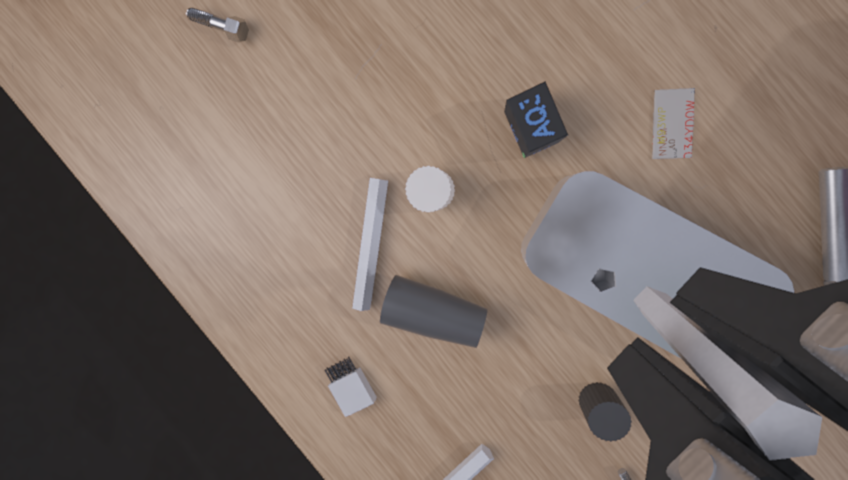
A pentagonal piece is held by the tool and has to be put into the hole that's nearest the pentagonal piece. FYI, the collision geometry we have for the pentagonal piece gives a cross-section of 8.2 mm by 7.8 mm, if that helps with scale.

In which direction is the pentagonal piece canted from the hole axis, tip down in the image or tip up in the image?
up

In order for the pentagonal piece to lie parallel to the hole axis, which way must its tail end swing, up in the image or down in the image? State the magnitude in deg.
up, 2°

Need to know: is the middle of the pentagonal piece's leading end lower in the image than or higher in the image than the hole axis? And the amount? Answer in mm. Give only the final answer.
higher, 4.5 mm

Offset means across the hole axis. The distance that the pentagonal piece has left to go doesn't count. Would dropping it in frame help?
Yes

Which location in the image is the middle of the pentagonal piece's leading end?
x=650, y=301

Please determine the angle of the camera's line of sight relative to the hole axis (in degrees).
18°

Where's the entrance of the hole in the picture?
x=604, y=280

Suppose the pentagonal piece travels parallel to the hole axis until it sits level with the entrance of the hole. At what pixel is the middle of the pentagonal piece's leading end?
x=599, y=268

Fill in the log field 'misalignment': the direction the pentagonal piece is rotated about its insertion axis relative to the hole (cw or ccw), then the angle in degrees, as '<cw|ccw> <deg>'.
cw 8

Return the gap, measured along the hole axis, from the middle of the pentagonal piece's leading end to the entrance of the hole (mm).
52.6 mm

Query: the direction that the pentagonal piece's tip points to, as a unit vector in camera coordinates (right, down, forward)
[0.24, -0.13, 0.96]

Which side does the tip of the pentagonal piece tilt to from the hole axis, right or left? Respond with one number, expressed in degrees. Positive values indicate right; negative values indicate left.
5
